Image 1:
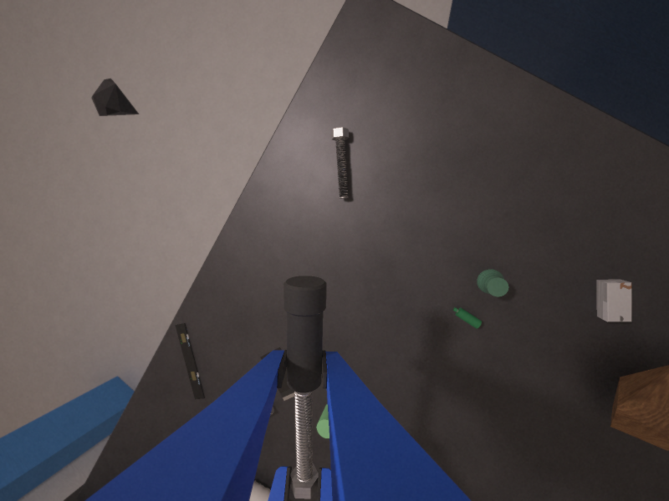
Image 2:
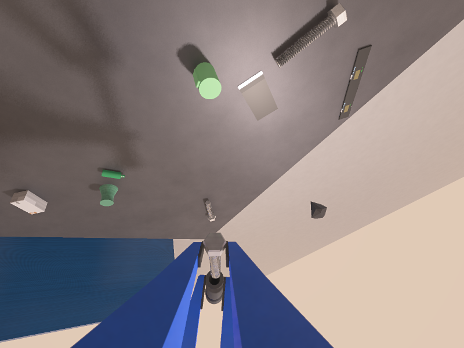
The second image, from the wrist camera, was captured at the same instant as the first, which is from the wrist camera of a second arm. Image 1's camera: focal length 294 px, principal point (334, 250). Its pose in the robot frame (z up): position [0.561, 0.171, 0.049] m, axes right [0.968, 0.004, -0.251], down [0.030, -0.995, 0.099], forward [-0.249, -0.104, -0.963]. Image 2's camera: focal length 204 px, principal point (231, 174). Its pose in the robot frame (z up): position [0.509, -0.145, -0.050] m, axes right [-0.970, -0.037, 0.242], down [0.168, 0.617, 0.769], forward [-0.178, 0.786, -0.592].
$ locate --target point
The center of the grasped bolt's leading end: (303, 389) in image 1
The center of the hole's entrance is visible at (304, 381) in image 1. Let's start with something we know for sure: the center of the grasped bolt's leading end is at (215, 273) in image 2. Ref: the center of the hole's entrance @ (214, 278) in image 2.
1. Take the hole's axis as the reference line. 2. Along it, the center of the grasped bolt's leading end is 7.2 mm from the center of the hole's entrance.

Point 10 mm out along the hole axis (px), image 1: (304, 397)
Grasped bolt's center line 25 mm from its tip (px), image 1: (303, 427)
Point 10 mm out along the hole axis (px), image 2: (214, 275)
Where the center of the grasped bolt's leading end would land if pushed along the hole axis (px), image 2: (215, 275)
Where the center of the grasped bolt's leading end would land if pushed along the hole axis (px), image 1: (303, 378)
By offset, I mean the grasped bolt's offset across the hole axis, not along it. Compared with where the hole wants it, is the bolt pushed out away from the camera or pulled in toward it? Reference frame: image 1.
Pushed out
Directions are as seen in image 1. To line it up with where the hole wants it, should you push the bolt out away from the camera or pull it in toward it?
Pull in
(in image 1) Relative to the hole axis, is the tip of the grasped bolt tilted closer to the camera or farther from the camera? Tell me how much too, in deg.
1° closer
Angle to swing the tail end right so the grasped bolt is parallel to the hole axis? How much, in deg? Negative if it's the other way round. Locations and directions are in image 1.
-1
